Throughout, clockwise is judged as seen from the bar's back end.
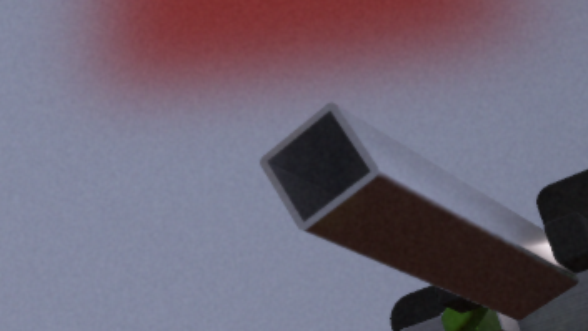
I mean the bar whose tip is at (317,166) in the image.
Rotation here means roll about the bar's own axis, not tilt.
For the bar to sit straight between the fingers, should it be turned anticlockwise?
yes
